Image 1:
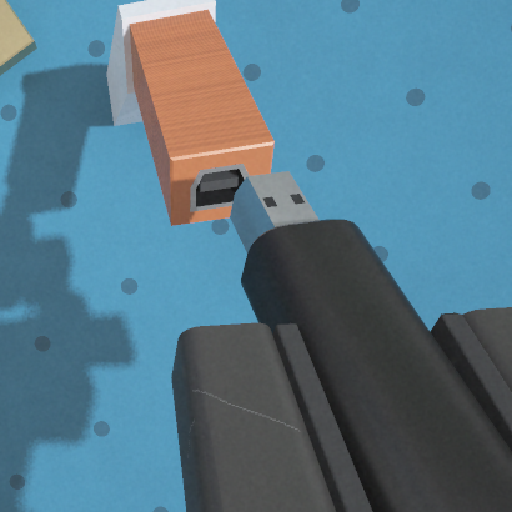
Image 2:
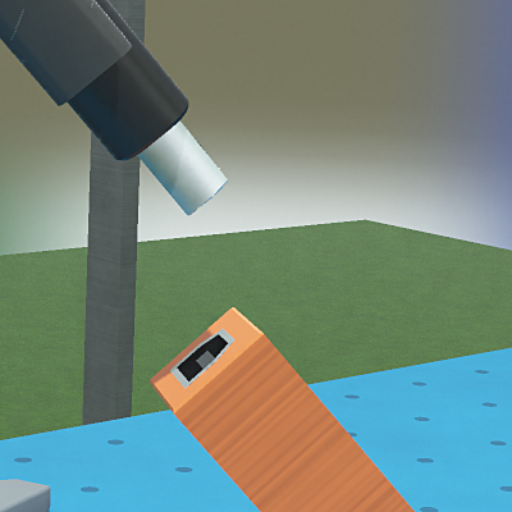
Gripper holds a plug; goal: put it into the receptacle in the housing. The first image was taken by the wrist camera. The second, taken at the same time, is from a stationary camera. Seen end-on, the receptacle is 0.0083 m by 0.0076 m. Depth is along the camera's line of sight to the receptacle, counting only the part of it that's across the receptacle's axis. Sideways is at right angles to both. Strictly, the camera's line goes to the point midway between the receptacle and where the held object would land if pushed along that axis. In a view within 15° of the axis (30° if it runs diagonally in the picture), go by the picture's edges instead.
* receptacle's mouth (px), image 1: x=220, y=187
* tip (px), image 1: x=262, y=193
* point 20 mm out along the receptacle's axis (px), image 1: x=252, y=273
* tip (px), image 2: x=204, y=192
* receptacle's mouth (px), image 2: x=203, y=356
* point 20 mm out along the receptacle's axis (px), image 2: x=112, y=252
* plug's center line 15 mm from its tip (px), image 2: x=137, y=111
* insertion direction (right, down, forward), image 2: [0.60, 0.74, 0.29]
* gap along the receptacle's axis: 18.1 mm
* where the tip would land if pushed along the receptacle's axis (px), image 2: x=284, y=287
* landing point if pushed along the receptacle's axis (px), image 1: x=228, y=116
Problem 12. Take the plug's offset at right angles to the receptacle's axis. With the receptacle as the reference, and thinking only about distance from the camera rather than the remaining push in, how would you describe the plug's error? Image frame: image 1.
Closer to the camera than the target
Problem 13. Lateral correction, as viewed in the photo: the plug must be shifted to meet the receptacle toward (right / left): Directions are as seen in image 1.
Left
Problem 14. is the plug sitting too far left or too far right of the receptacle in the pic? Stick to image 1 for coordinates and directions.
too far right
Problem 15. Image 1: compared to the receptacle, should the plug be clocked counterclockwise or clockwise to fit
counterclockwise
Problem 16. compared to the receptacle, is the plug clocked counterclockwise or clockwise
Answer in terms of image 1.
clockwise
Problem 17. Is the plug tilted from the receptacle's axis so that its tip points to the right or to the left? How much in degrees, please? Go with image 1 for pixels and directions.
4° left
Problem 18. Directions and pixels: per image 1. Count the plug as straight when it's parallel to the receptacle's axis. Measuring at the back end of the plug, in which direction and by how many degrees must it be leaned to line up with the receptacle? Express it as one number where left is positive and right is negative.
+4°
